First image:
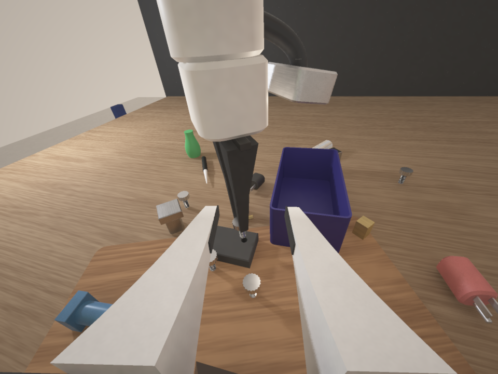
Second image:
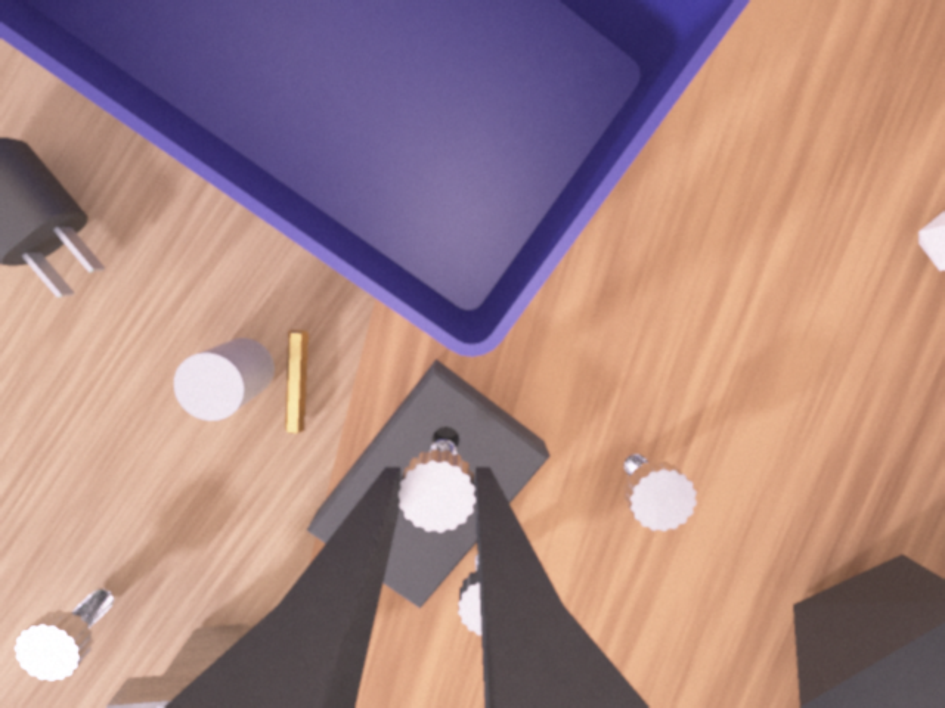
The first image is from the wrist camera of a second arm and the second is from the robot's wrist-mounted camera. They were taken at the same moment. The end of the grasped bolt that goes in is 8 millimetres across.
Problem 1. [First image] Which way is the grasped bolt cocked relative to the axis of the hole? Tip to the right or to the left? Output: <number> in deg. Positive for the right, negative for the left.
+3

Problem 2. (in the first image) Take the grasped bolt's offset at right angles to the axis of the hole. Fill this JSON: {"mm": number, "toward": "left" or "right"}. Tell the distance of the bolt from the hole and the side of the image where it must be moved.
{"mm": 1, "toward": "right"}

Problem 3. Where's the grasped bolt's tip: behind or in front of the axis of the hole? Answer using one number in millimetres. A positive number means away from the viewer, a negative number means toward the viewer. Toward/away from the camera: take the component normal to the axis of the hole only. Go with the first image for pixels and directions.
0

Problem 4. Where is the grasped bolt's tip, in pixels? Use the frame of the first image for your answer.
(243, 235)

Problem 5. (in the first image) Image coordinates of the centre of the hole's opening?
(244, 239)

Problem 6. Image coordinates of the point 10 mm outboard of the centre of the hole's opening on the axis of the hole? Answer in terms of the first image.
(243, 235)

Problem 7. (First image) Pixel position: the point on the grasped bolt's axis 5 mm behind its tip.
(242, 233)

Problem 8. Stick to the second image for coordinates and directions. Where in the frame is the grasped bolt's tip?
(443, 451)

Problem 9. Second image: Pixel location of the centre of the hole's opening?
(445, 439)

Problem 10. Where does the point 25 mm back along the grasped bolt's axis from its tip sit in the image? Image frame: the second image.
(437, 490)

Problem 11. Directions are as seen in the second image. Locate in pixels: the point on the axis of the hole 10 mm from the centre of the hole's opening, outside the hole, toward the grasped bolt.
(444, 451)

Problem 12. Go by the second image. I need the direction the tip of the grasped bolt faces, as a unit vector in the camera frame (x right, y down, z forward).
[0.03, -0.25, 0.97]

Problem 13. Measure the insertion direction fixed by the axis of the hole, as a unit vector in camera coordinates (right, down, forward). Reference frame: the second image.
[0.00, -0.20, 0.98]

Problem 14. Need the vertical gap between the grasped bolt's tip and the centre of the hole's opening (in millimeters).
8 mm

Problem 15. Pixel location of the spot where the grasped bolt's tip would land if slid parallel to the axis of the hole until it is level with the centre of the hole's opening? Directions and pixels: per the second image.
(444, 442)

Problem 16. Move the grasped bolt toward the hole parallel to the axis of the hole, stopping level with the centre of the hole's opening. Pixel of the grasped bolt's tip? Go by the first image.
(243, 239)

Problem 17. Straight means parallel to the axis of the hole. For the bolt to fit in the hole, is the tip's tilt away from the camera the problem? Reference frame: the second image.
No

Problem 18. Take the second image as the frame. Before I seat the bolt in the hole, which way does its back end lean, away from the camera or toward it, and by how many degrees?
Away from the camera, by 3 degrees.
